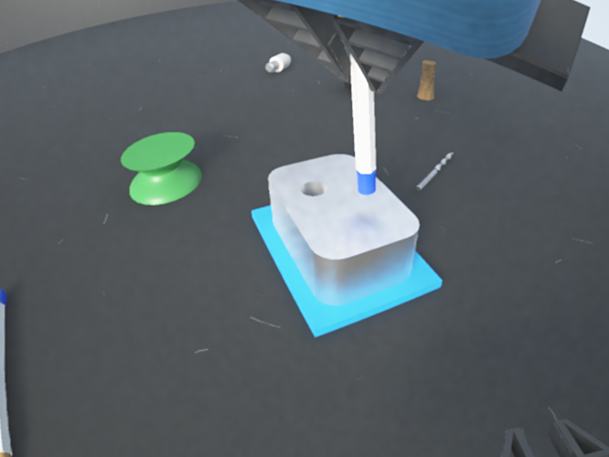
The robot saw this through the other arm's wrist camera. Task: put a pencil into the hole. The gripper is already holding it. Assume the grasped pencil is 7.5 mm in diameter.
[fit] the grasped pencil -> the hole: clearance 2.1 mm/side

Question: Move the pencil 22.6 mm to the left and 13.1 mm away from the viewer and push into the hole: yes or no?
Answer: No. Tilt the pencil's tail end 4° to the right and 2° toward the viewer, pivoting on its leading end. Then make that move, and slide it straight in.
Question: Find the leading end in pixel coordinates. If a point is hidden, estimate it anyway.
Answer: (366, 191)
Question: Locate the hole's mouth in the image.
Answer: (313, 188)
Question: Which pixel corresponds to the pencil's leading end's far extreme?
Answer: (366, 188)
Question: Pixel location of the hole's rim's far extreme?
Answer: (314, 181)
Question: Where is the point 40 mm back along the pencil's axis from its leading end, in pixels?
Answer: (363, 98)
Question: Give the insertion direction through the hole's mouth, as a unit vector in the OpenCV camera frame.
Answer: [-0.02, 0.79, 0.62]
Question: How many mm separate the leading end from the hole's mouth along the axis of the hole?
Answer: 7.4 mm
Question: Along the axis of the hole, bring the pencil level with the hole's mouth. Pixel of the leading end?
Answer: (366, 206)
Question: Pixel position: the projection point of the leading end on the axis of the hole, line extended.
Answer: (312, 174)
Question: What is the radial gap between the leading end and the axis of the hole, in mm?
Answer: 26.1 mm
